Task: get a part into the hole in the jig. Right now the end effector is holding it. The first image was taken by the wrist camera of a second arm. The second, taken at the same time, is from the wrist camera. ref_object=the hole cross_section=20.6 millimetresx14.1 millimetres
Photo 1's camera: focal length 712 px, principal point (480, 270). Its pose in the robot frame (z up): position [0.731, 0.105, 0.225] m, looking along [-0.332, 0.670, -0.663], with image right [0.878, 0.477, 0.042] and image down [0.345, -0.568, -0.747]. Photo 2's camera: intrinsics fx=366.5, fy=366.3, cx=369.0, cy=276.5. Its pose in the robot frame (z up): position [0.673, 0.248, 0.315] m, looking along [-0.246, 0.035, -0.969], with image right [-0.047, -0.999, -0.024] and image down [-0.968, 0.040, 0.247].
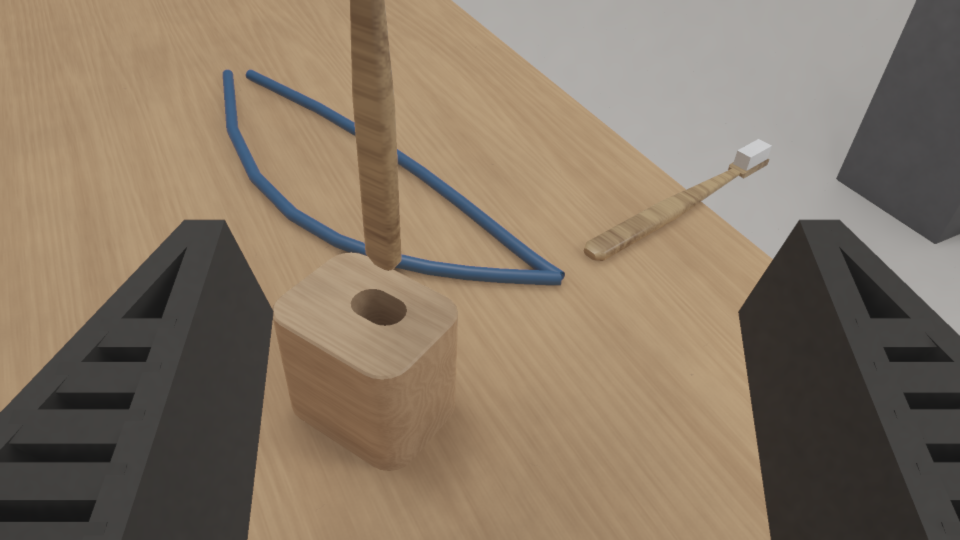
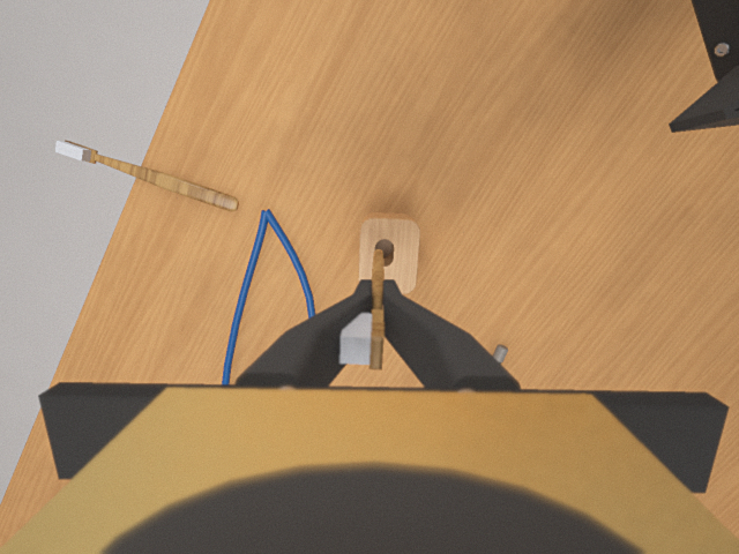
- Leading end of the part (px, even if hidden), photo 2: (378, 257)
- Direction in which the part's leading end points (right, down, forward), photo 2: [0.03, -0.25, 0.97]
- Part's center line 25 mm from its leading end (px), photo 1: (380, 203)
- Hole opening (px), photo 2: (384, 253)
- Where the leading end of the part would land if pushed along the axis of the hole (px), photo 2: (378, 253)
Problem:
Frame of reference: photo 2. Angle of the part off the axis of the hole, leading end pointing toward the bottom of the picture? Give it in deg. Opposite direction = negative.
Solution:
0
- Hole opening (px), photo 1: (378, 306)
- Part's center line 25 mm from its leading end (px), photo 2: (378, 265)
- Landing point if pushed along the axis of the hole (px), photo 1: (386, 299)
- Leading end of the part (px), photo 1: (383, 264)
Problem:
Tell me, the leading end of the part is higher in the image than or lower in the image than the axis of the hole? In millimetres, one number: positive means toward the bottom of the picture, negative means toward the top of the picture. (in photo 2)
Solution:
+0.1
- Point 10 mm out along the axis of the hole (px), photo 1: (377, 285)
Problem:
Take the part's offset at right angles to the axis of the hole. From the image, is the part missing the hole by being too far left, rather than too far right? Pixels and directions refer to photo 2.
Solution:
Yes
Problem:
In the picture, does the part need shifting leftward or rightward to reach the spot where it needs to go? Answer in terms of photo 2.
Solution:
It needs shifting rightward.
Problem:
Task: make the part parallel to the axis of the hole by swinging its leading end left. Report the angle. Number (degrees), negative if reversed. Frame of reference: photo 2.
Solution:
0
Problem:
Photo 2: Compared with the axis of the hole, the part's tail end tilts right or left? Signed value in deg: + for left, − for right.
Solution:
0
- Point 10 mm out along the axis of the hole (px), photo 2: (384, 255)
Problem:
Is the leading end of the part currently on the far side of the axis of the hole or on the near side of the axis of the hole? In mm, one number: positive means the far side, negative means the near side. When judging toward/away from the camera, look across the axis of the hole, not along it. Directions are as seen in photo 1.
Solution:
+3.5
